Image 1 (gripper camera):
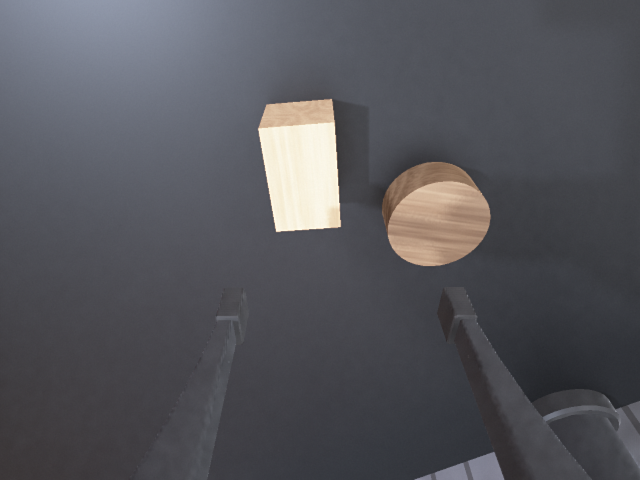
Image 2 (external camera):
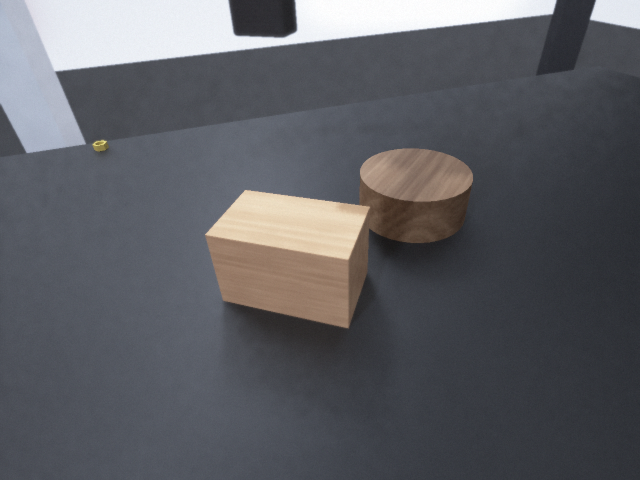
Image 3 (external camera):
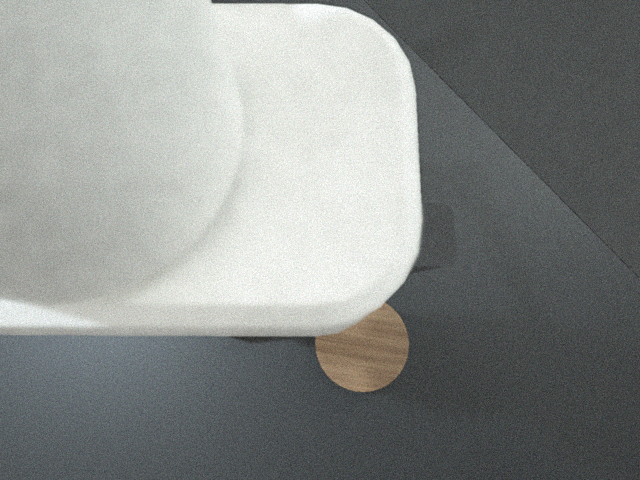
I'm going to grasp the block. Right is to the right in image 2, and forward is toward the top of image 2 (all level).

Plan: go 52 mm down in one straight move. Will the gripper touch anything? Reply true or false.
false
